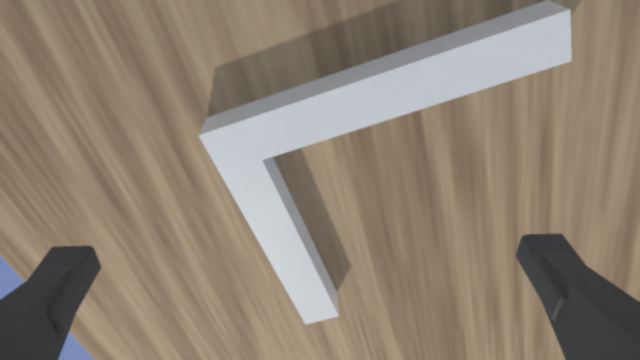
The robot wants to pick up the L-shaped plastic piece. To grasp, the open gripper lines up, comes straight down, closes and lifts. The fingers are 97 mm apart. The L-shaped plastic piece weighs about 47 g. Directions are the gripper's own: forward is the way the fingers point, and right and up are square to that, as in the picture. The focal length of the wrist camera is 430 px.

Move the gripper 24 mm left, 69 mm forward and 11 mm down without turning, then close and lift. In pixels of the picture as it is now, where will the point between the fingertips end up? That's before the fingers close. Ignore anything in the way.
(246, 151)

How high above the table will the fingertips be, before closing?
6 mm

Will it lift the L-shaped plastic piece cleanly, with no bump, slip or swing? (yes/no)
yes

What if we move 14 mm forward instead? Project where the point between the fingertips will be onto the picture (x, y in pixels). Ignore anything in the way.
(309, 213)

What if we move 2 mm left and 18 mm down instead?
(303, 303)
